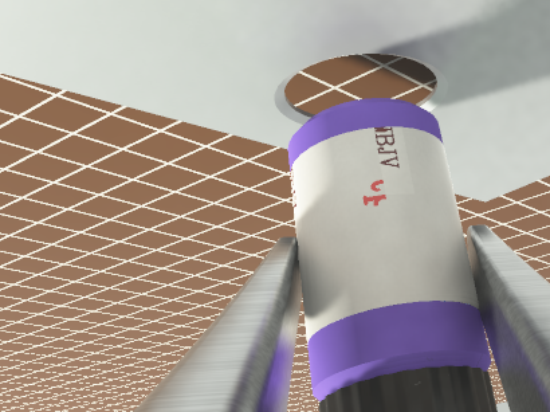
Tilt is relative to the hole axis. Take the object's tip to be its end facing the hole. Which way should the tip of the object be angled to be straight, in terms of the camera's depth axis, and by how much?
Toward the camera, 3°
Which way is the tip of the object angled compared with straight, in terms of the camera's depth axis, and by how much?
Away from the camera, 3°
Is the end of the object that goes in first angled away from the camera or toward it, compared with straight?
away
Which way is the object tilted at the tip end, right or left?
Left
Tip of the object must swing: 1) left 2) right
2
